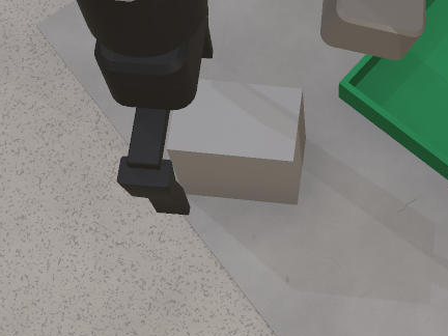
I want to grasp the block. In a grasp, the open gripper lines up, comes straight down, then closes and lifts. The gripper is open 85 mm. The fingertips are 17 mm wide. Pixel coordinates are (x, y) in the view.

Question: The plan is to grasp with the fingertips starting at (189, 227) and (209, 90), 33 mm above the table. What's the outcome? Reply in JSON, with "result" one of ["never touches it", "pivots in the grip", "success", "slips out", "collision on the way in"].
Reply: {"result": "success"}
